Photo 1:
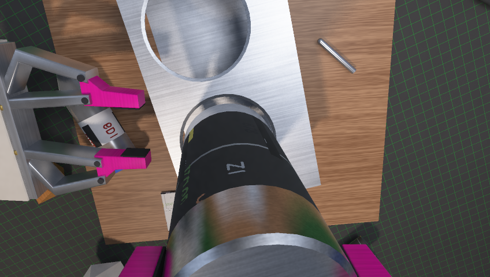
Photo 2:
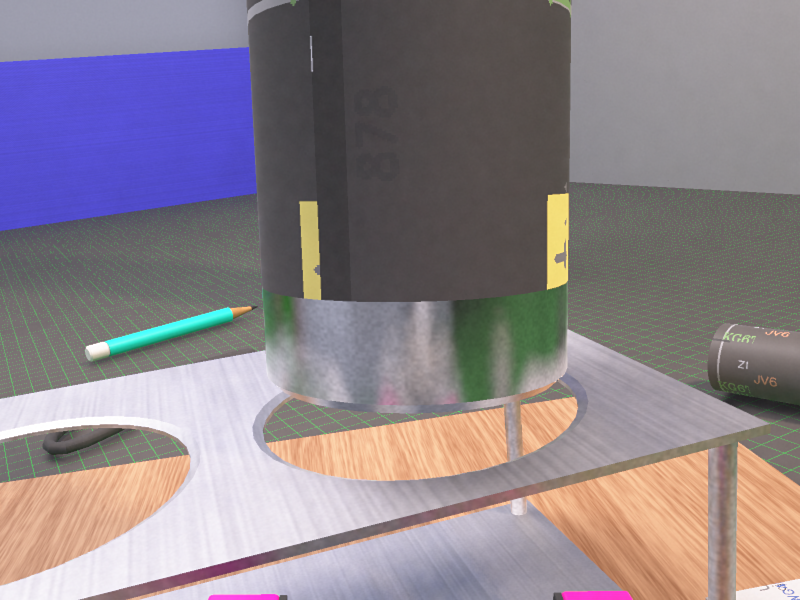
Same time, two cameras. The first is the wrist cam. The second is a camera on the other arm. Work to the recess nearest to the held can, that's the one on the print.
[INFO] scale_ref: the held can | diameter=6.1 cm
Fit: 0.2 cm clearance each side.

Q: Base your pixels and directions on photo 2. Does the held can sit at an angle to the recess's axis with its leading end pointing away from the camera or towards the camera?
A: towards

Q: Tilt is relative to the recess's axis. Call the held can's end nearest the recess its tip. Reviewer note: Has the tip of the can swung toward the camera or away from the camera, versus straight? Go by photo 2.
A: The tip has swung 5.4° toward the camera.

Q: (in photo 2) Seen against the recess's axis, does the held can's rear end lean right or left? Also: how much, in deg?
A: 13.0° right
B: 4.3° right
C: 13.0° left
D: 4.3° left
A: B

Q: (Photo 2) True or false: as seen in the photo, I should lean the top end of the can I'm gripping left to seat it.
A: True

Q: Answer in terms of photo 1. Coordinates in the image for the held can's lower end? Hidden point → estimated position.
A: (228, 145)

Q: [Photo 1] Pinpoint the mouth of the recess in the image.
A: (228, 142)

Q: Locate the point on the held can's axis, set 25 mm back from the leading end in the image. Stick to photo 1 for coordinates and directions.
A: (231, 161)

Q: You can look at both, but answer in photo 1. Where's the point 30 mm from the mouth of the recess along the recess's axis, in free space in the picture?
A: (227, 157)

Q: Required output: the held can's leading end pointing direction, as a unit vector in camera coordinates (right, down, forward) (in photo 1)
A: [-0.13, -0.38, 0.92]

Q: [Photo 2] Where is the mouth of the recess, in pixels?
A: (418, 403)

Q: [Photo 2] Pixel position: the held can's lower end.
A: (416, 373)

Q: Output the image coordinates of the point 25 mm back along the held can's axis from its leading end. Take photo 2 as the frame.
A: (413, 252)

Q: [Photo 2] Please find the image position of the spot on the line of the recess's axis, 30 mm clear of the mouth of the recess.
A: (404, 262)

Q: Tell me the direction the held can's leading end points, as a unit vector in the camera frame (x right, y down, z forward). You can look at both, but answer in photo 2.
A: [0.02, 0.99, 0.17]

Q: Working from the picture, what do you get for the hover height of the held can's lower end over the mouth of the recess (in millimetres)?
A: 6.6

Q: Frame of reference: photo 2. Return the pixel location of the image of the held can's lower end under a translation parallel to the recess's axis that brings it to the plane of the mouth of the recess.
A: (419, 403)

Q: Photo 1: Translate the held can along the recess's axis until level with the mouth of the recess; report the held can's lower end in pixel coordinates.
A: (228, 142)

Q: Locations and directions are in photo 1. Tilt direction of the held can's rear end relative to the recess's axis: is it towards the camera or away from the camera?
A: away
